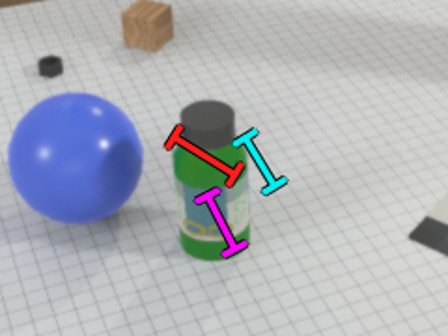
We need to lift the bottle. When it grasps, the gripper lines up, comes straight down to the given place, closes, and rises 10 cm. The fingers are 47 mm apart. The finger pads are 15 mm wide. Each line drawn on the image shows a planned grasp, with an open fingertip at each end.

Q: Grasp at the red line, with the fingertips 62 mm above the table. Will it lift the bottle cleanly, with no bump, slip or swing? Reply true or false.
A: true
